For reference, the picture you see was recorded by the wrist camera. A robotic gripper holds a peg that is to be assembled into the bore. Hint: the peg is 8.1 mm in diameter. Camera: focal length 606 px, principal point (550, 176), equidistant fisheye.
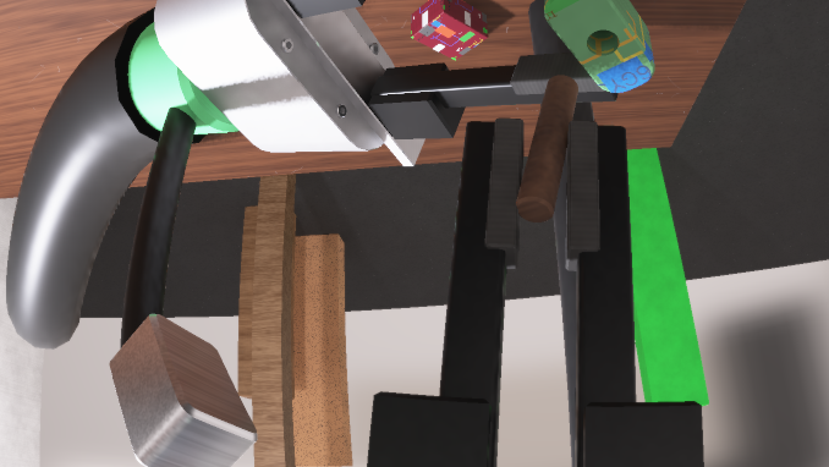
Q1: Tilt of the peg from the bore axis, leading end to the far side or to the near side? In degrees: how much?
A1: far side, 4°

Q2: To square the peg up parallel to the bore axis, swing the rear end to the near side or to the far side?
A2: far side

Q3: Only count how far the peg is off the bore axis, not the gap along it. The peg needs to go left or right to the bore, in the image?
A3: Right

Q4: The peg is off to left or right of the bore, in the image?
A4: Left

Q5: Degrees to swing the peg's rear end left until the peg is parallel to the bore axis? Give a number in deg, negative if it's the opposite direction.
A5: -8

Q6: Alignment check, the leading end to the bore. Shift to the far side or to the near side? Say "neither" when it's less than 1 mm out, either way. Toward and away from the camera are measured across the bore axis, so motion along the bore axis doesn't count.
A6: near side

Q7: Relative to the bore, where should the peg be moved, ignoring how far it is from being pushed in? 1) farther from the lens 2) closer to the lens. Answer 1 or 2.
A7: 2

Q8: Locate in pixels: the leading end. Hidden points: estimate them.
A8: (562, 86)

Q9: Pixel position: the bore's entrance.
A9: (603, 43)

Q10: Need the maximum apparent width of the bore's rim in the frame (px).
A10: 32 px

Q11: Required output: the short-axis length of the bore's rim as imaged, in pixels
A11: 26 px

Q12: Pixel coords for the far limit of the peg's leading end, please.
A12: (563, 96)

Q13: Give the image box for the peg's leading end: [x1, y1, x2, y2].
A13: [549, 75, 576, 96]

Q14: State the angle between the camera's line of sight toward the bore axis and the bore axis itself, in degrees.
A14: 37°

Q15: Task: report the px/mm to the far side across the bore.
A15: 3.0

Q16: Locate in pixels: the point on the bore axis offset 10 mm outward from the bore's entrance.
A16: (604, 66)

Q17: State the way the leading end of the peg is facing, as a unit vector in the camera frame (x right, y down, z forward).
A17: [0.16, -0.71, 0.68]

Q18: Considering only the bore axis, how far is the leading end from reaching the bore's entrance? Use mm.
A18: 12 mm

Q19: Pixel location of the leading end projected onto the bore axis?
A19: (605, 72)

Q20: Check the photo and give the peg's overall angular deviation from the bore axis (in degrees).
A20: 9°
